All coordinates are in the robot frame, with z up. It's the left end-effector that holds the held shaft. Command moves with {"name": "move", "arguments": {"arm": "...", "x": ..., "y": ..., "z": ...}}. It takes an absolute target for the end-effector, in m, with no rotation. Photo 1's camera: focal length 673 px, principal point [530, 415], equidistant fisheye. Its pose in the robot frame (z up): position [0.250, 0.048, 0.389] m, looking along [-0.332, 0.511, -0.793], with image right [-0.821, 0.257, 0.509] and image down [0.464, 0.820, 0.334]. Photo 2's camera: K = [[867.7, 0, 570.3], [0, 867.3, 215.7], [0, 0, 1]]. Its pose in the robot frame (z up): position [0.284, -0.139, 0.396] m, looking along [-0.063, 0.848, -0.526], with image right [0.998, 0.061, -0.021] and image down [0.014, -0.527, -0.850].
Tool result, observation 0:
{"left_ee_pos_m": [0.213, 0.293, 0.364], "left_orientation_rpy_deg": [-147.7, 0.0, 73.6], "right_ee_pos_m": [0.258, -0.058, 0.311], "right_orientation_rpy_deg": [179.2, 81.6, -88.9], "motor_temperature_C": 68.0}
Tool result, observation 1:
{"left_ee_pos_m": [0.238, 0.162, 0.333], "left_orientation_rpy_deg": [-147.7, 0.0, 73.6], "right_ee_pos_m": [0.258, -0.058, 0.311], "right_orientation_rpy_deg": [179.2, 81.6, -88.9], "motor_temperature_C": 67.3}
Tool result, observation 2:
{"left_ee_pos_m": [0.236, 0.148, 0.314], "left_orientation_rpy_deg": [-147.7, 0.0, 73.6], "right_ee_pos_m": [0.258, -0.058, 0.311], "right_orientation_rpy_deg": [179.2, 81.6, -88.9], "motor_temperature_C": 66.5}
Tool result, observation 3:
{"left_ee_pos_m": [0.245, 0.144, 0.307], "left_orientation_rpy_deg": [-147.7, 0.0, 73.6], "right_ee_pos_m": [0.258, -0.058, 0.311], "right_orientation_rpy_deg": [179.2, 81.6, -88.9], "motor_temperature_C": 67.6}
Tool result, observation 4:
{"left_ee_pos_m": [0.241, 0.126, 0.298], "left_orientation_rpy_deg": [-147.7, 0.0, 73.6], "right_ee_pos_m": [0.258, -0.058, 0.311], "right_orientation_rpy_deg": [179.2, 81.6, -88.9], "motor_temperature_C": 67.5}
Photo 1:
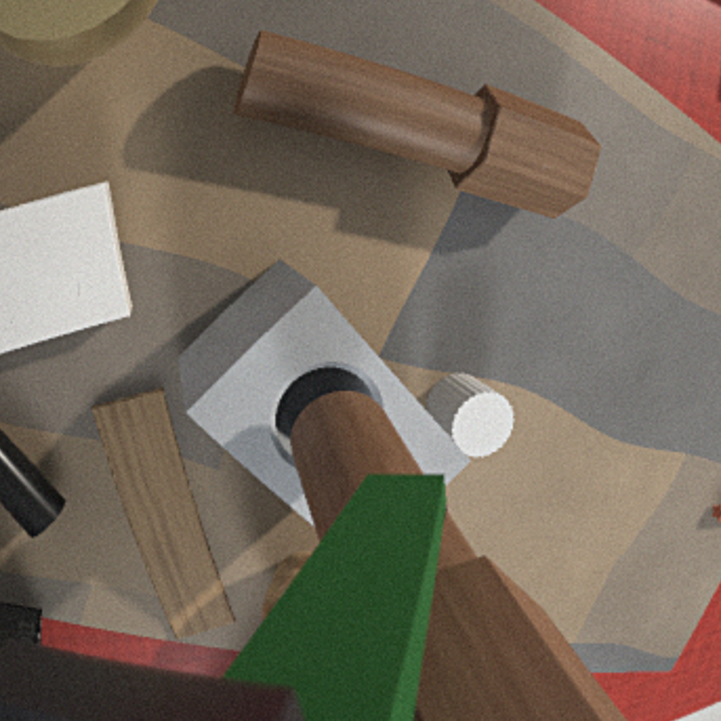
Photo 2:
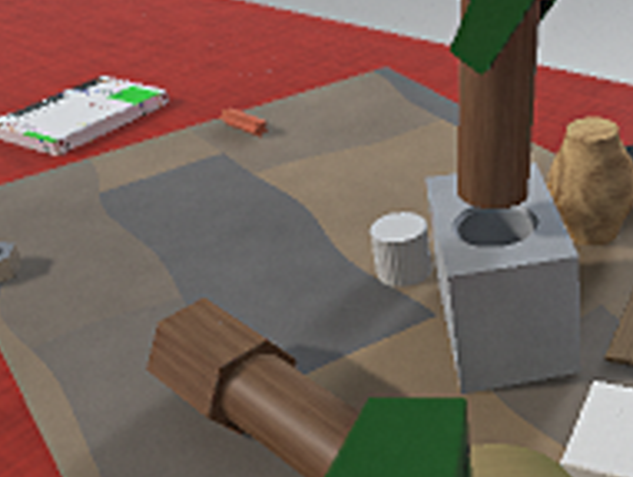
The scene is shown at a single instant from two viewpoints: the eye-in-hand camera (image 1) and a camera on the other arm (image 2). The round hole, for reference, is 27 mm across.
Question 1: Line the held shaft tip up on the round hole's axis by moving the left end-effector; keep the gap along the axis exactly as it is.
{"name": "move", "arguments": {"arm": "left", "x": 0.241, "y": 0.126, "z": 0.298}}
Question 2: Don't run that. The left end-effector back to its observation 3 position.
{"name": "move", "arguments": {"arm": "left", "x": 0.245, "y": 0.144, "z": 0.307}}
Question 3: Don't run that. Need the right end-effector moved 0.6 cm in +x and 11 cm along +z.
{"name": "move", "arguments": {"arm": "right", "x": 0.264, "y": -0.058, "z": 0.421}}
